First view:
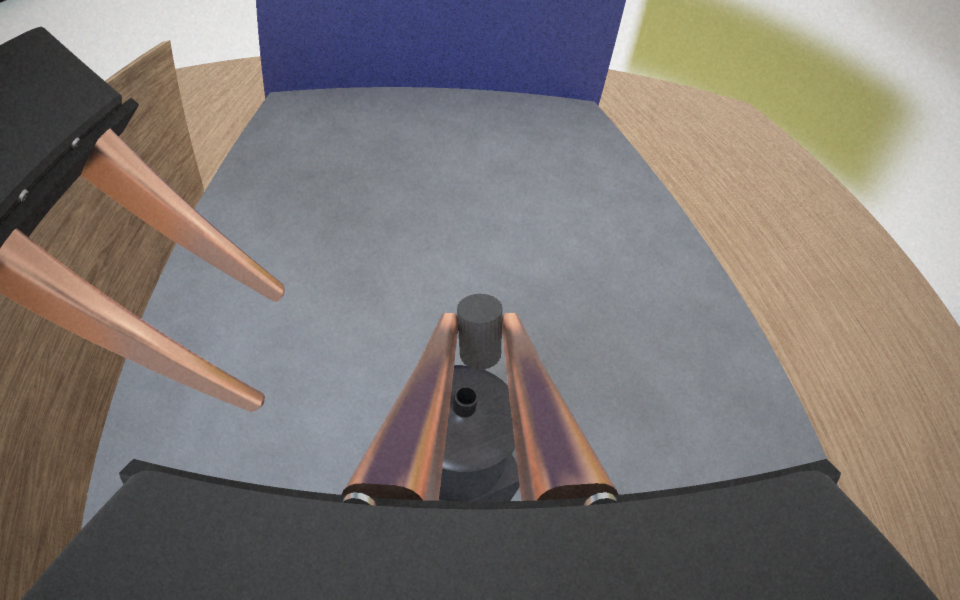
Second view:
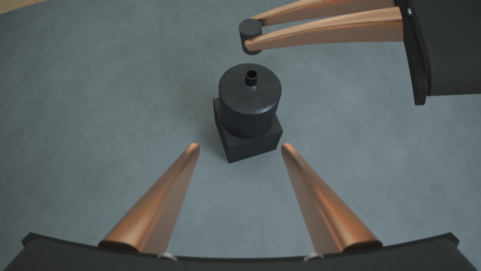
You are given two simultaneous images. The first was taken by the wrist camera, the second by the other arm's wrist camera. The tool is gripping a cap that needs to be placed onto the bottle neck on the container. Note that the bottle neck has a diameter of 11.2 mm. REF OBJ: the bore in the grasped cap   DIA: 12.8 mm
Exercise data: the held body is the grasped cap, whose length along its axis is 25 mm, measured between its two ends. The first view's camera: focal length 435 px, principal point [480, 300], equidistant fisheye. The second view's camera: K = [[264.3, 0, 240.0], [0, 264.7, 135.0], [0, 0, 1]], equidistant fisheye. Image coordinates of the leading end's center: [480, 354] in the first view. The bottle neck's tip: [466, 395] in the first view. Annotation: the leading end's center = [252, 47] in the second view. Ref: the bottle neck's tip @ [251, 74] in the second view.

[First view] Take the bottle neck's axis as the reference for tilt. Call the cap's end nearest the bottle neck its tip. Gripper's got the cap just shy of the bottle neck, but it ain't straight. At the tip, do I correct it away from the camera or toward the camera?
Away
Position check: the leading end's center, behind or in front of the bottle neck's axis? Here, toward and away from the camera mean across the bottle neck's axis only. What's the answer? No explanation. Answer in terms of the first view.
behind
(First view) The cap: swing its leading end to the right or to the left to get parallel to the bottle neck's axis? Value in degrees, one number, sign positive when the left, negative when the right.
8
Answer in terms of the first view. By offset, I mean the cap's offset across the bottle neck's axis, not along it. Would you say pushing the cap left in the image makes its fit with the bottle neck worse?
No
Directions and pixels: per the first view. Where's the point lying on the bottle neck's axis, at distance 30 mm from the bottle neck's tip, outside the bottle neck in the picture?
[473, 359]
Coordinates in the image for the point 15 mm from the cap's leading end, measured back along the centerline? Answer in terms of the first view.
[480, 327]
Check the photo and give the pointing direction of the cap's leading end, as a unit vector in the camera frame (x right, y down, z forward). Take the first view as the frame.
[0.01, 0.77, 0.64]
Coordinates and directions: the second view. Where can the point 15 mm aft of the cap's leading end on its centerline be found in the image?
[251, 35]
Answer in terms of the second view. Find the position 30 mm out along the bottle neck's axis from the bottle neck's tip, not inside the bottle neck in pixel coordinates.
[254, 51]
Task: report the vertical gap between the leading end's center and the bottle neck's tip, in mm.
31.3 mm
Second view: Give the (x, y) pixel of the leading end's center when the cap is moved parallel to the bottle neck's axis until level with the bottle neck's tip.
[250, 71]
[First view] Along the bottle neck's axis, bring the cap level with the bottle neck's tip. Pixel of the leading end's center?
[472, 393]
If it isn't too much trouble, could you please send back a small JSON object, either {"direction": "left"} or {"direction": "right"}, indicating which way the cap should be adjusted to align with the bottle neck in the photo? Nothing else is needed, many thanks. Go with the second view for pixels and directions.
{"direction": "right"}
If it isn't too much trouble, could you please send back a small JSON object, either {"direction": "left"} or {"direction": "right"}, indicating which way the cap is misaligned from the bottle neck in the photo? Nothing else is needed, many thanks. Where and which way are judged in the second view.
{"direction": "left"}
